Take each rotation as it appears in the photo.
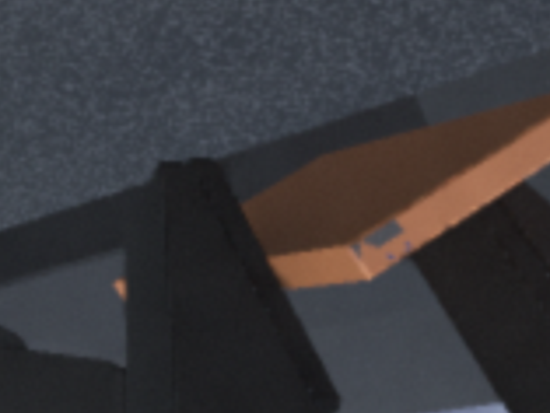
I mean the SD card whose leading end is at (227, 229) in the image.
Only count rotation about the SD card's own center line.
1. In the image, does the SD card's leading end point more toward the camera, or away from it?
Away
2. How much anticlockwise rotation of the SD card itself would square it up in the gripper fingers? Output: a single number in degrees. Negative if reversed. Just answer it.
-26
